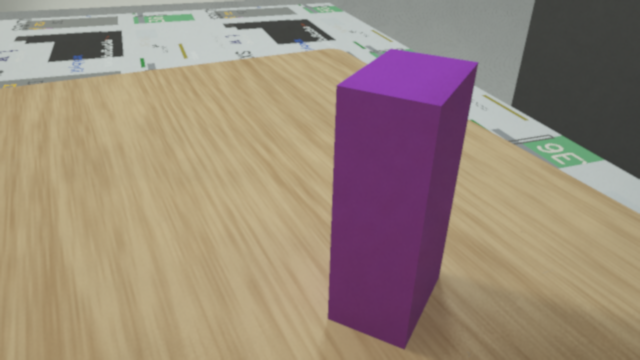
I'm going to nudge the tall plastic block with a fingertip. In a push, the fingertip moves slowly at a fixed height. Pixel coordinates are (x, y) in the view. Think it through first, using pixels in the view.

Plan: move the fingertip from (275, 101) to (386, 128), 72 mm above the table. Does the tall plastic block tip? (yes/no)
Center of mass: (397, 199)
The push is 72 mm up, and the edge of the base is 15 mm past the center of mass.
Tipping takes table friction over about 0.2, and most tables have more.
Answer: yes
